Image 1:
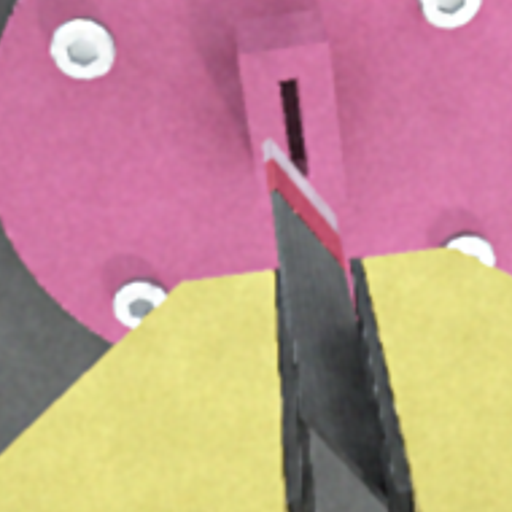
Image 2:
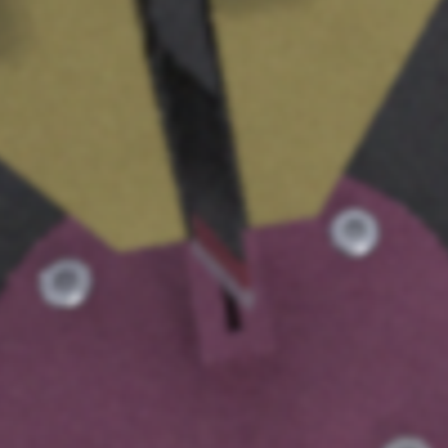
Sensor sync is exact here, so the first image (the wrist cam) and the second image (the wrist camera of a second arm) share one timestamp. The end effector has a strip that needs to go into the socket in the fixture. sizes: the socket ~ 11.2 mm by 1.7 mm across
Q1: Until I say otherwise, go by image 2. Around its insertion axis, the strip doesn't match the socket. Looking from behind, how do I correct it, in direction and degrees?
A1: Clockwise by 29.2°
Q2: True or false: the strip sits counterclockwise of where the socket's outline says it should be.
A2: True.
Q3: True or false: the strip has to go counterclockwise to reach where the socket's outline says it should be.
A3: False.
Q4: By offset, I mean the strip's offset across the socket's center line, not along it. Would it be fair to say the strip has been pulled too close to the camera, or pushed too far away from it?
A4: pulled
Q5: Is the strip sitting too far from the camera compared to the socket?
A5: No
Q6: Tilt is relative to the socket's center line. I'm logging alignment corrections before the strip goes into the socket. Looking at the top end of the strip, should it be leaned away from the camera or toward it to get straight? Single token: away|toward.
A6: toward
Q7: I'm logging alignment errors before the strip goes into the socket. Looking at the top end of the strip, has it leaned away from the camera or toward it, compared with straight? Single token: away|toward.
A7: away
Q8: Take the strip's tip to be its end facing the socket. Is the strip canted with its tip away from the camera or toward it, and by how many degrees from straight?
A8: Tip toward the camera, 4.1°
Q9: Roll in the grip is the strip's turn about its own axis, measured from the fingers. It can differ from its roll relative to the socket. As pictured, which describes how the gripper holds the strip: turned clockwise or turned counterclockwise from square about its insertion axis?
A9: It's held turned counterclockwise from square.
